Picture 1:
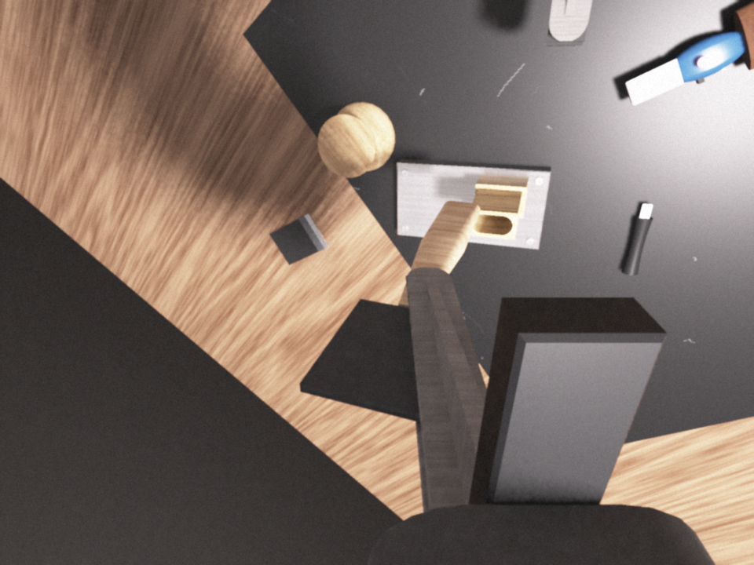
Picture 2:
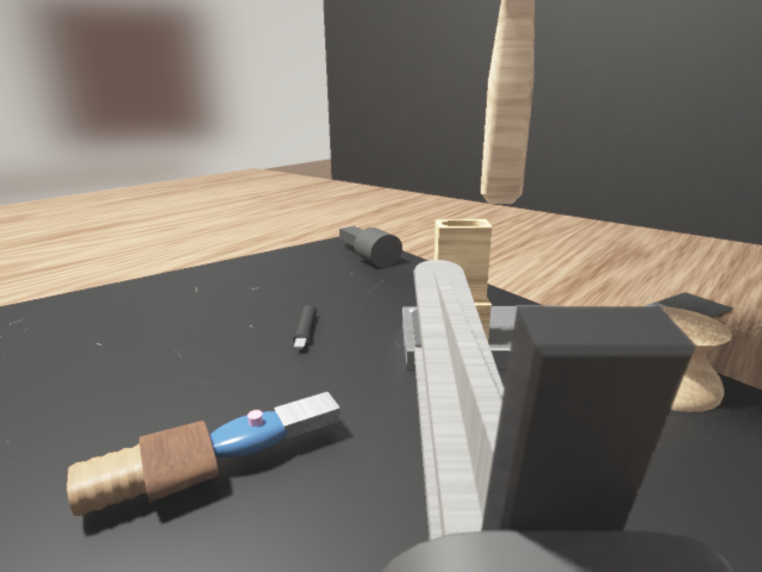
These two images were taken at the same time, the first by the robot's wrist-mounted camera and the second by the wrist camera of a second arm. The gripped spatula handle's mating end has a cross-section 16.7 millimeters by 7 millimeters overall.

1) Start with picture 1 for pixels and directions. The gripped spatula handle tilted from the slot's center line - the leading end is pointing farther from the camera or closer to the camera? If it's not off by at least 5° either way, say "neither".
neither
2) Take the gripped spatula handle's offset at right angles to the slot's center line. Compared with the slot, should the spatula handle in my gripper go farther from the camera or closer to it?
It should go farther from the camera.
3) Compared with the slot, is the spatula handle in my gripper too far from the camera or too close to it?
It's too close to the camera.
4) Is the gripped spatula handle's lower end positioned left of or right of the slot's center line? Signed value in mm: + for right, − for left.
-15.7
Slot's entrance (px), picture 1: (491, 224)
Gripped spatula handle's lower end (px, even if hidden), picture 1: (463, 206)
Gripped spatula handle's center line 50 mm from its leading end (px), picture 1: (440, 250)
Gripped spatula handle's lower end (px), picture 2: (500, 202)
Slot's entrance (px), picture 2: (463, 223)
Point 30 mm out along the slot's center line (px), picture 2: (467, 153)
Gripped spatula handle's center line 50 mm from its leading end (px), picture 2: (512, 69)
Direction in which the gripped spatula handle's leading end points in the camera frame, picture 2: [0.01, 0.92, 0.39]
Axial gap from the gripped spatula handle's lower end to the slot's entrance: 11.8 mm
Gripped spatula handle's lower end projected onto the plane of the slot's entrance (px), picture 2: (498, 230)
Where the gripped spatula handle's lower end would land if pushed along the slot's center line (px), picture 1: (467, 198)
